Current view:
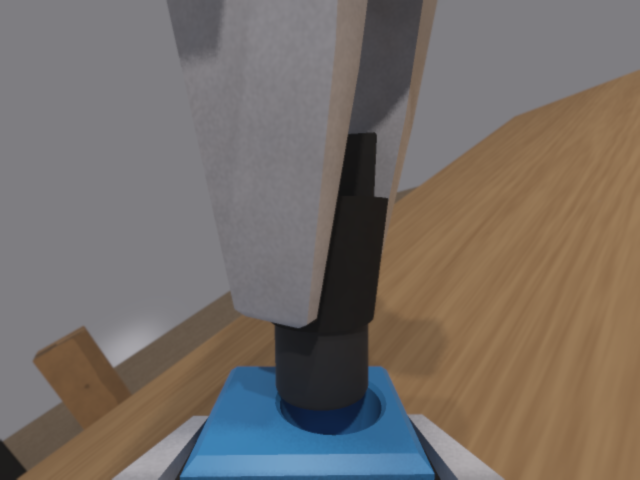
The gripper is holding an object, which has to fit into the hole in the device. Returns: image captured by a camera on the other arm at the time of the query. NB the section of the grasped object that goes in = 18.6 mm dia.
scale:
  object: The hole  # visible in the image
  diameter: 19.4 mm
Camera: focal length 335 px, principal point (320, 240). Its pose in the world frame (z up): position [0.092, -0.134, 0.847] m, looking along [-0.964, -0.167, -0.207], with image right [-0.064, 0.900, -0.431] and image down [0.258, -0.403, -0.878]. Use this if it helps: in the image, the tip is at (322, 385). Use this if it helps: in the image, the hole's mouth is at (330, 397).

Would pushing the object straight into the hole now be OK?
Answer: No. Tilt the object's back end 2° to the near side, pivoting on its tip. Shift the object 2 mm right and 3 mm to the near side. Then guide it straight in.
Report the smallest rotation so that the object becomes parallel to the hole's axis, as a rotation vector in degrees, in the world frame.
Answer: [-1, 2, -1]
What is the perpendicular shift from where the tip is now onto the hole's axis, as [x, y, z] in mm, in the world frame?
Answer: [3.2, 1.8, -0.3]
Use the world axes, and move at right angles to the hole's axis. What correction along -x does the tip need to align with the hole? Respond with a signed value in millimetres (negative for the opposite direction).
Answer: -3
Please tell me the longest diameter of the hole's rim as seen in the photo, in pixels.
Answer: 102 px
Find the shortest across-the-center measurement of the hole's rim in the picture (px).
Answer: 58 px
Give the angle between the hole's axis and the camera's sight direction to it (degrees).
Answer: 59°
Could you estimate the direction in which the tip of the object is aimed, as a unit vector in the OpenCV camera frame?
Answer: [0.01, 1.00, 0.06]
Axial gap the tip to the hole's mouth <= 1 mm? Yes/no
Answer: Yes
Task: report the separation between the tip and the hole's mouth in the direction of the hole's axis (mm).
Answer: 1 mm
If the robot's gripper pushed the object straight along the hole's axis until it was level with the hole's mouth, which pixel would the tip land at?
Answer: (322, 388)
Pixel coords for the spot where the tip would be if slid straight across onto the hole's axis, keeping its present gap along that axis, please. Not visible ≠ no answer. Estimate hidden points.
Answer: (330, 395)
